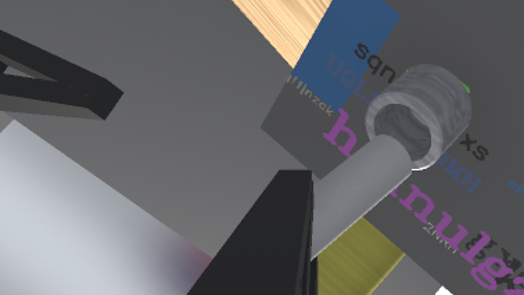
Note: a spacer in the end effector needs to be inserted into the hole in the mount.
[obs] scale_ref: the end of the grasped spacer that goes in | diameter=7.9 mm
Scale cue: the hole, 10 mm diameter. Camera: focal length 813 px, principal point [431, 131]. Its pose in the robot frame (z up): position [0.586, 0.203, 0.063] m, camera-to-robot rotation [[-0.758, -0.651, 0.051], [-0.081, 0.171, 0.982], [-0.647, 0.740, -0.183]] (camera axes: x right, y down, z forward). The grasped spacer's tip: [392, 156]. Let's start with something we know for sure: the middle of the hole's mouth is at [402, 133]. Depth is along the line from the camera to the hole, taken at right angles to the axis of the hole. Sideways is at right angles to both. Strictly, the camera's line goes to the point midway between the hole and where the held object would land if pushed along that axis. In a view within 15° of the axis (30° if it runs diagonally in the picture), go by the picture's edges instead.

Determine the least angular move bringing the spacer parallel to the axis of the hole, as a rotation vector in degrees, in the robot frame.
[13, -5, -4]
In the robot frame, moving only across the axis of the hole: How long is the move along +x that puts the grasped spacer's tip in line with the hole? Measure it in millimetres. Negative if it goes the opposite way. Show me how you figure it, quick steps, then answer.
Move down in the image ≈ -1.5 mm, along [-0.99, 0.08, 0.07]
Move farther from the camera ≈ -2.7 mm, along [0.11, 0.76, 0.64]
x: -1.5 × -0.99 + -2.7 × 0.11 = 1.2 mm
So: +1.2
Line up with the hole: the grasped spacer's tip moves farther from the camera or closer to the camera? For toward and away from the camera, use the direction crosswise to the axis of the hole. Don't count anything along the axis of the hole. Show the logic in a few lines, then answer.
Tip at [392, 156], hole at [402, 133]
Gap along the axis ≈ 2.4 mm
Pushed straight in, it lands at [399, 149]
Its miss has a component of 13.0 px farther from the camera
Scale that way ≈ 4.89 px/mm
Offset = 13.0 / 4.89 = 2.7 mm
So: Closer
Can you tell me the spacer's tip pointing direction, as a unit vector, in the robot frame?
[-0.10, 0.45, -0.89]
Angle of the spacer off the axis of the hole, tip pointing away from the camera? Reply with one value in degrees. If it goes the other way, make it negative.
-13
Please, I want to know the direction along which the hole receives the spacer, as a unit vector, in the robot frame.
[0.00, 0.64, -0.77]
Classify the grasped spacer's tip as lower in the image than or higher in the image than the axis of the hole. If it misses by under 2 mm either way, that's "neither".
neither
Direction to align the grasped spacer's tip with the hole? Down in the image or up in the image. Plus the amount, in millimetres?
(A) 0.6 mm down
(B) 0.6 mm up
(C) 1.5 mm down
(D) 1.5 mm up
D
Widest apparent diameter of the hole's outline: 65 px
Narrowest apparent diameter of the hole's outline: 49 px
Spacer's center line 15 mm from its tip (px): [323, 212]
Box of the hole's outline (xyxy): [374, 103, 431, 161]
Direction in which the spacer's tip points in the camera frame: [0.61, -0.51, 0.60]
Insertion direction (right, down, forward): [0.44, -0.46, 0.77]
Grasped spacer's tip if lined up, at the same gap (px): [394, 140]
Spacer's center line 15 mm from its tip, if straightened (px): [340, 208]
